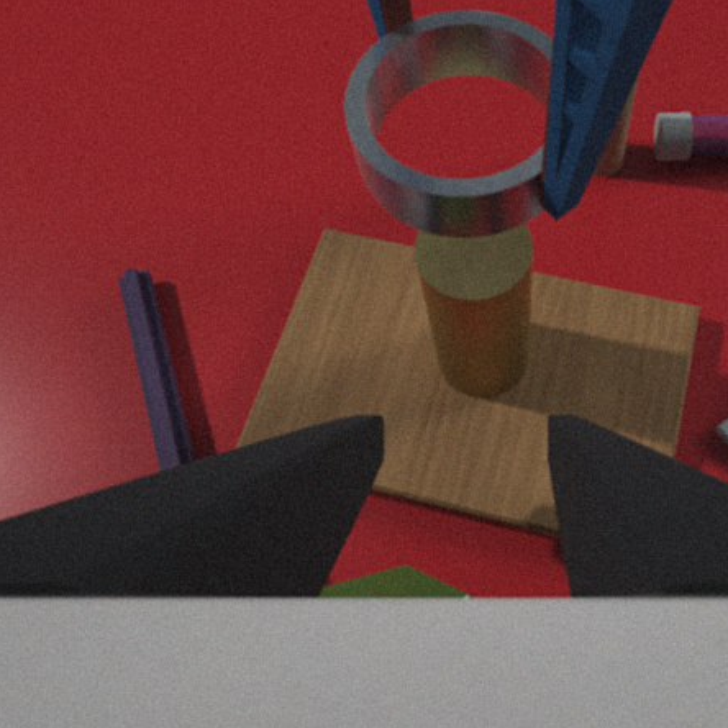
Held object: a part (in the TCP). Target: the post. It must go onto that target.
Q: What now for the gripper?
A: Move the part 3.6 mm toward the viewer. Then slide it straight on.
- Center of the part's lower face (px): (467, 145)
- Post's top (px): (473, 247)
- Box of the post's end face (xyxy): [414, 198, 532, 299]
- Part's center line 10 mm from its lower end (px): (463, 105)
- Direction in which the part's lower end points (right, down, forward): [0.01, 0.41, 0.91]
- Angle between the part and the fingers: 4°
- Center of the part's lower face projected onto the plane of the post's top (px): (474, 232)
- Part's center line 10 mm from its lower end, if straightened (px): (463, 105)
